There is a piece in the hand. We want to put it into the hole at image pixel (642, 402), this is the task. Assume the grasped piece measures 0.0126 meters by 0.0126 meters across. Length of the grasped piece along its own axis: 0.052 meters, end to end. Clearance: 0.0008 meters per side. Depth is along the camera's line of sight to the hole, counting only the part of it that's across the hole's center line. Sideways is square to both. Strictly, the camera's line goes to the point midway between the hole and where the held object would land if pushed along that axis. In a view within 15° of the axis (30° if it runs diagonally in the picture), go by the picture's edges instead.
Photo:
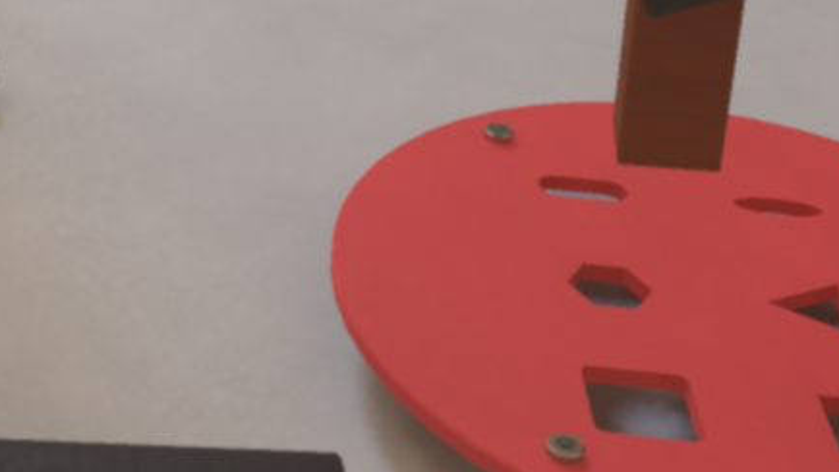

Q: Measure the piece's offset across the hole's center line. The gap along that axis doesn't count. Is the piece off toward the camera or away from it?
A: away
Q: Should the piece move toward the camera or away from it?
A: toward
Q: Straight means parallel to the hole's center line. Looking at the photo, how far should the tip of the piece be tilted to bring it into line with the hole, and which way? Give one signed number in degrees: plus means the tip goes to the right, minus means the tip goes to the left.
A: -4°
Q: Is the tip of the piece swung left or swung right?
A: It's swung right.
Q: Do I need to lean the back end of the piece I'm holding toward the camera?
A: No.
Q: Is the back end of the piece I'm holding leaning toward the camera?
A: Yes.
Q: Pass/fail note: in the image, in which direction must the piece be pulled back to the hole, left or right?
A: Right
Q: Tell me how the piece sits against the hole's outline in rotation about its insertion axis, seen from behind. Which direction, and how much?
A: Clockwise, 6 degrees
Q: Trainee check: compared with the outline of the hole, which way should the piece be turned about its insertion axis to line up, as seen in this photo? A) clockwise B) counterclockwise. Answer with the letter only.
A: B
